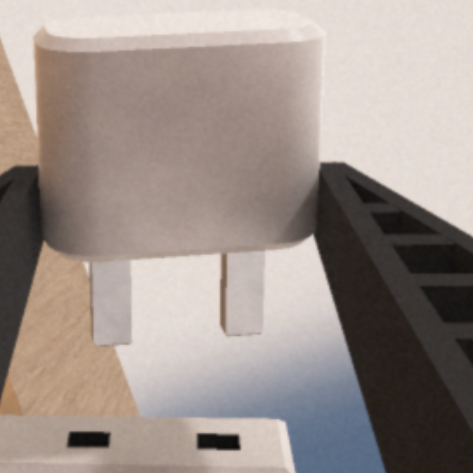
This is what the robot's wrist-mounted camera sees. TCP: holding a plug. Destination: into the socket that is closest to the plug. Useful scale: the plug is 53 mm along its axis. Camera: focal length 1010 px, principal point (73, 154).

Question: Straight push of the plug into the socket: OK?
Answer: No. Roll the plug 11.6 degrees clockwise, as seen from its tail end. Shift the plug 4.2 mm left and 2.4 mm to the near side. Then push it straight in.

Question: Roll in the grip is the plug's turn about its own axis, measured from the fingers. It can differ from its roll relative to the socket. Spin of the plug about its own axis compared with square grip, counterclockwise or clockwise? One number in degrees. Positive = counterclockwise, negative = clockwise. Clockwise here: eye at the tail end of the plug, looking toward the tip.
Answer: 11.6

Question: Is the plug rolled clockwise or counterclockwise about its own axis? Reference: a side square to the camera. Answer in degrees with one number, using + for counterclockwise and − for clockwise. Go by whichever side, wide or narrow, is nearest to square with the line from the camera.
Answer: 11.8
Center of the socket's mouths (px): (153, 440)
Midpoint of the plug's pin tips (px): (176, 336)
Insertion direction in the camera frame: [0.04, 0.96, 0.29]
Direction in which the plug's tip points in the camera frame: [0.03, 0.96, 0.29]
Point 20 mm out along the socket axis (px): (150, 334)
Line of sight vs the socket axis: 57.4 degrees

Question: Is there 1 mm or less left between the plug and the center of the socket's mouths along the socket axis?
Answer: No
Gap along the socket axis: 18.4 mm
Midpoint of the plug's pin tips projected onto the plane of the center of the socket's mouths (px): (177, 433)
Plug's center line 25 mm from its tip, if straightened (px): (174, 194)
